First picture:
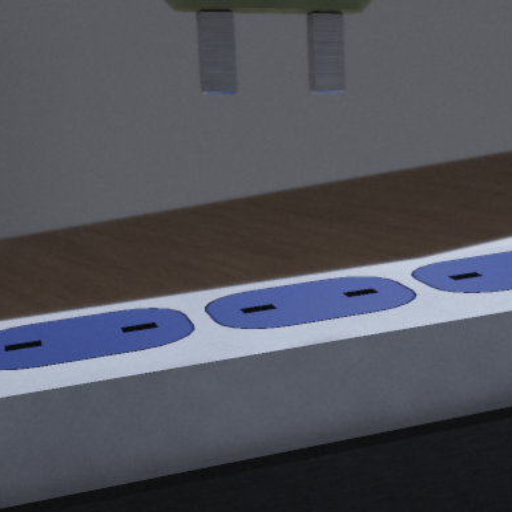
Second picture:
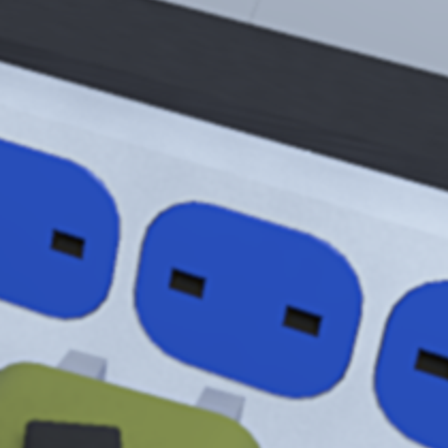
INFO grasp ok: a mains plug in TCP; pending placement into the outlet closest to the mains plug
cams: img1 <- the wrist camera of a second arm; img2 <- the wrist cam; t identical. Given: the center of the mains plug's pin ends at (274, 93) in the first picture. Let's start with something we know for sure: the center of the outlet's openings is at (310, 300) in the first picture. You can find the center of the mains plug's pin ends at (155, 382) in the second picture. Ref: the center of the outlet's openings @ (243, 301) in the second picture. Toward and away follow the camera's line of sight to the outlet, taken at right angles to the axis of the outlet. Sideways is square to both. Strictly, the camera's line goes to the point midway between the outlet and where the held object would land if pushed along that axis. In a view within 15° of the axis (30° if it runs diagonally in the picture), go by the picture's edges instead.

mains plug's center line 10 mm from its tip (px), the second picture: (136, 411)

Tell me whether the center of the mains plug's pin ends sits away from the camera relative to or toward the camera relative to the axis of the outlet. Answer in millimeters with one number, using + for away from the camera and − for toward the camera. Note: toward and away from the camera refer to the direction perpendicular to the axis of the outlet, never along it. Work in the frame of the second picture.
-3

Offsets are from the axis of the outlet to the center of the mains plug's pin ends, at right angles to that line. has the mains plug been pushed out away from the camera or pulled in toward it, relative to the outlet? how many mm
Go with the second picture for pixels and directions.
pulled in toward the camera, 3 mm
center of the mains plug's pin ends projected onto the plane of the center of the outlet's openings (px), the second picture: (238, 277)
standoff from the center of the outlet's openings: 41 mm
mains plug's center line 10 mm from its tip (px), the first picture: (272, 40)
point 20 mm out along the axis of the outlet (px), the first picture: (300, 203)

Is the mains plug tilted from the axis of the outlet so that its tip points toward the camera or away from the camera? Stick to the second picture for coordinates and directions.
away

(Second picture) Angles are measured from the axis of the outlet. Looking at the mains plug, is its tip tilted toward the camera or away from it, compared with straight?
away

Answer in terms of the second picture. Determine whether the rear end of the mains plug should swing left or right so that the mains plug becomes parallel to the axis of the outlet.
left

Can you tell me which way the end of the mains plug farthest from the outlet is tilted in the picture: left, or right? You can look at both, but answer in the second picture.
Right
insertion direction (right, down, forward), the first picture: [0.07, 0.94, 0.33]

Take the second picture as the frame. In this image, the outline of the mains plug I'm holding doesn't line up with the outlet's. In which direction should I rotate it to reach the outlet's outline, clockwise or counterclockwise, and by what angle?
Clockwise, 2°.

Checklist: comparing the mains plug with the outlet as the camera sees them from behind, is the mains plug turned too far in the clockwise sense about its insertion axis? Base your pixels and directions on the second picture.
No

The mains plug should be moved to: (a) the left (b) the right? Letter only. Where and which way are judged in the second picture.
b

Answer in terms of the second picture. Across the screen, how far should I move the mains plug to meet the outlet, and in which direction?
3 mm to the right
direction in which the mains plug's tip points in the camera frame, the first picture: [0.02, 0.97, 0.26]
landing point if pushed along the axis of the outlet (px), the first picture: (295, 297)
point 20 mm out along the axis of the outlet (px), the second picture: (207, 350)
